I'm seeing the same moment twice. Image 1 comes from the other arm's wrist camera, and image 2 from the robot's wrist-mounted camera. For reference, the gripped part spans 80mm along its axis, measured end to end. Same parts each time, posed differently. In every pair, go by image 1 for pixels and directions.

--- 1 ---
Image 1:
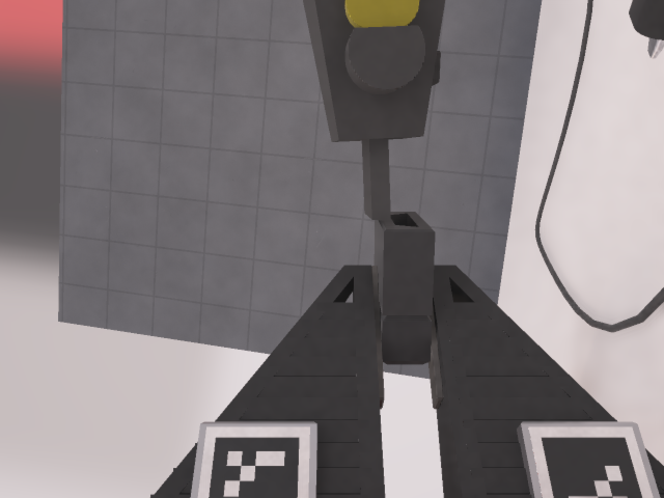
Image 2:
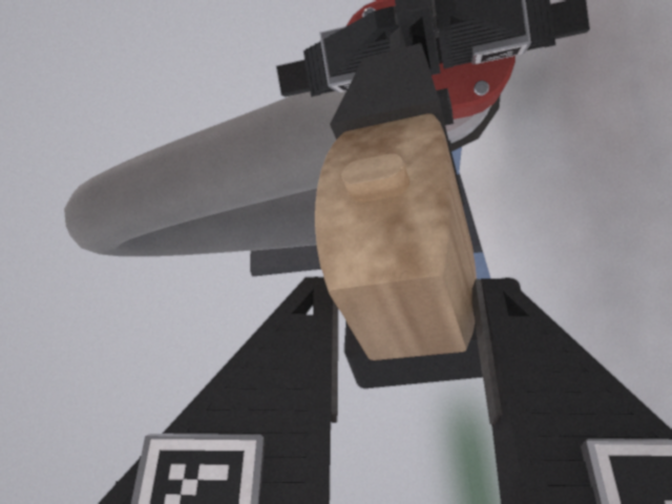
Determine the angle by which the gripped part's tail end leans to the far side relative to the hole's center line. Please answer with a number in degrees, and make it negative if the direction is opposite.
+2
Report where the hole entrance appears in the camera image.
(402, 219)
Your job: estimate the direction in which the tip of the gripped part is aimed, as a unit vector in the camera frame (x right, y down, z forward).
[0.05, 0.98, 0.17]

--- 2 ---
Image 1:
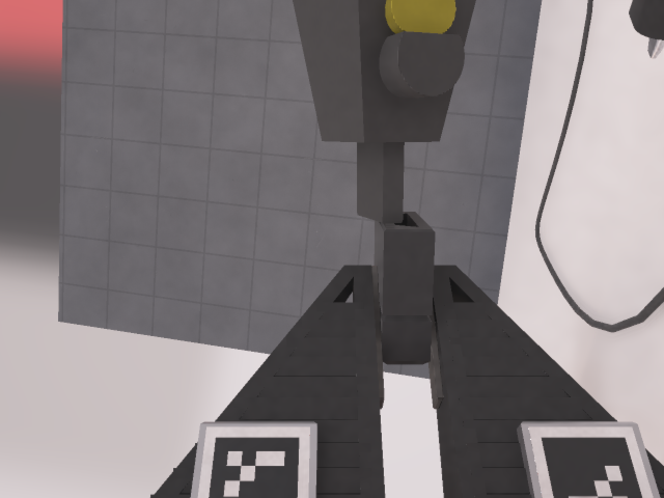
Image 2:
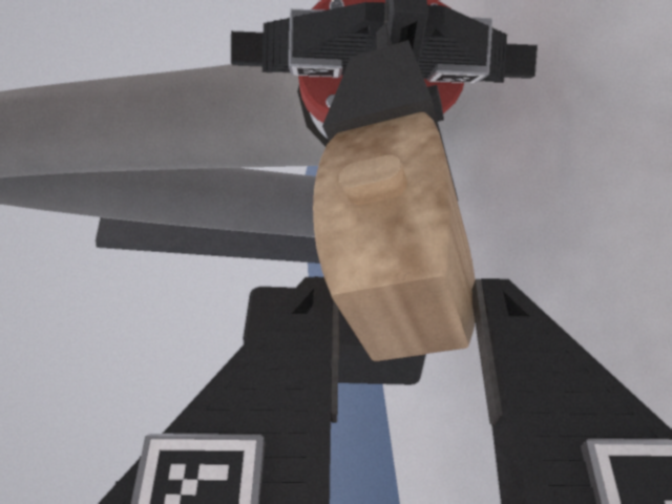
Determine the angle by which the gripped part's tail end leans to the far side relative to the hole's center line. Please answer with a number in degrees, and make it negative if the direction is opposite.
+1
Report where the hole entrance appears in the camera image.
(402, 219)
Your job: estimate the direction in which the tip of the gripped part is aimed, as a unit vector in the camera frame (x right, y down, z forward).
[0.00, 0.98, 0.20]

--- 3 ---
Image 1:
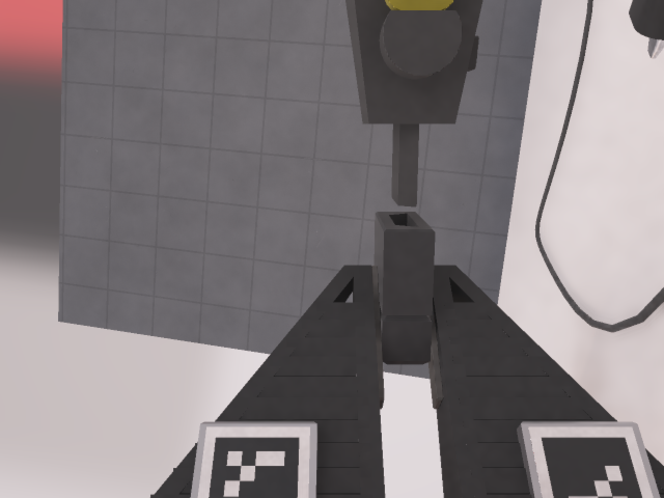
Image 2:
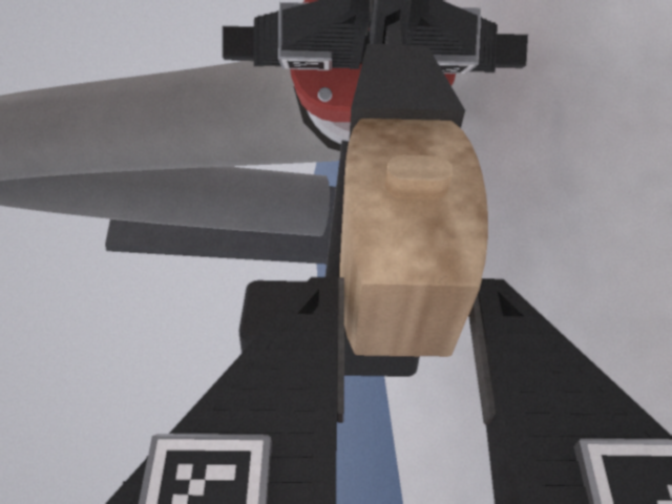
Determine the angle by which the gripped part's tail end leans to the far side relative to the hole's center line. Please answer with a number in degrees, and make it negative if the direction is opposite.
0
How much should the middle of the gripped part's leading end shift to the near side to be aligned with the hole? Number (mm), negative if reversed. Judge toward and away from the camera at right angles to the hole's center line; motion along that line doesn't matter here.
-0.1
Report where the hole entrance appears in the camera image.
(402, 219)
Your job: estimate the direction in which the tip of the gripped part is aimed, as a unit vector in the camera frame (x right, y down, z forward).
[0.00, 0.98, 0.21]

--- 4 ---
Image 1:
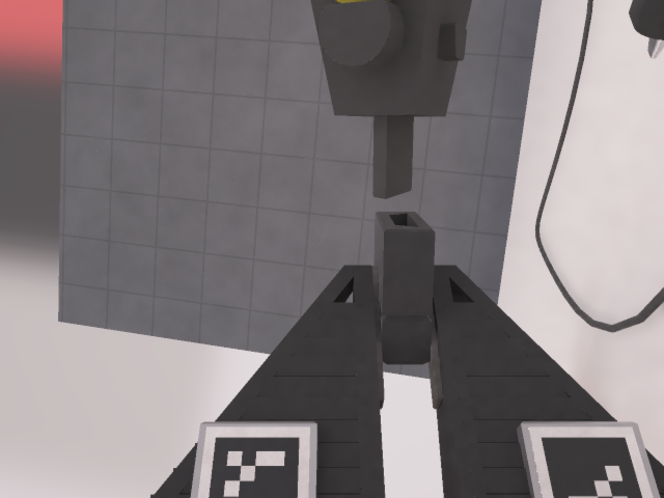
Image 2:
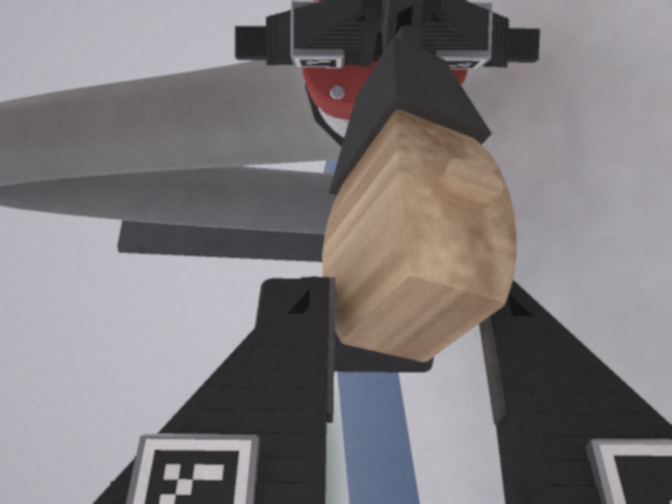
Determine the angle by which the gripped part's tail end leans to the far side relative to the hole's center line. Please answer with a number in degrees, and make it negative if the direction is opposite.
0
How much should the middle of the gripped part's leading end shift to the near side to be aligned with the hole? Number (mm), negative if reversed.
-0.5
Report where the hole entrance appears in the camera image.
(402, 219)
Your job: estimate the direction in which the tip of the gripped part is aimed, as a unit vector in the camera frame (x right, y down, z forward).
[0.00, 0.98, 0.21]
